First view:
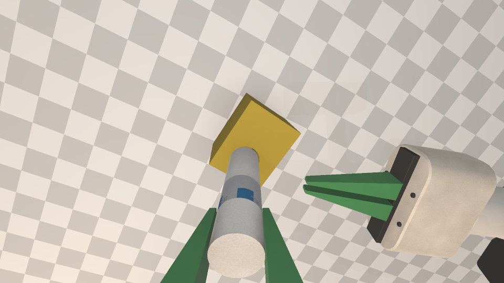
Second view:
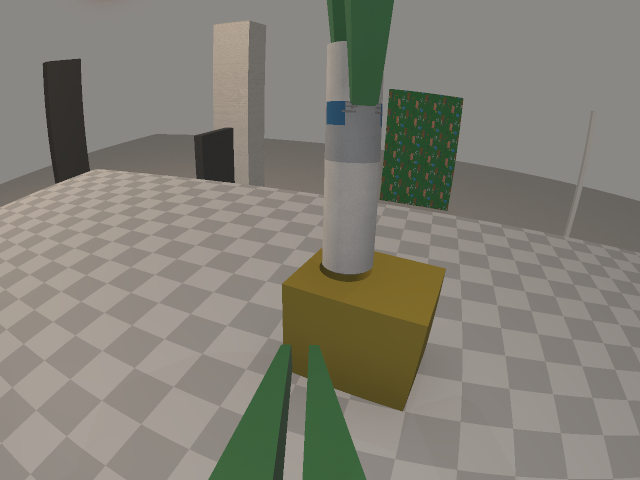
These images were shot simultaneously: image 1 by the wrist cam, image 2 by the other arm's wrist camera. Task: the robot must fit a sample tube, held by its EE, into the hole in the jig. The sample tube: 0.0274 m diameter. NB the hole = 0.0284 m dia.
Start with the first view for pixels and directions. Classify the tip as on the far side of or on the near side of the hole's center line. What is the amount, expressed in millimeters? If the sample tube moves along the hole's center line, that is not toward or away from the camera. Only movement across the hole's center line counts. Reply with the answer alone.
near side, 1.1 mm
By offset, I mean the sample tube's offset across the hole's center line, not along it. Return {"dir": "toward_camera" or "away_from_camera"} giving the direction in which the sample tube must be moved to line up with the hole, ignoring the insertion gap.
{"dir": "away_from_camera"}
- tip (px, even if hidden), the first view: (244, 159)
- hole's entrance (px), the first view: (244, 160)
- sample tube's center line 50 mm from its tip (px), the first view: (242, 187)
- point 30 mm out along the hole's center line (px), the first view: (247, 174)
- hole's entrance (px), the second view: (345, 267)
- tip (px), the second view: (347, 264)
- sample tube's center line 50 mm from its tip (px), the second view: (351, 172)
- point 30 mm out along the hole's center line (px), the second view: (350, 215)
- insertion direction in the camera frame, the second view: [-0.04, 0.90, 0.43]
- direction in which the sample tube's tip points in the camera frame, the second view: [-0.02, 0.94, 0.34]
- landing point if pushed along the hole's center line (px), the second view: (347, 267)
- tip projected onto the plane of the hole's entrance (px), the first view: (244, 159)
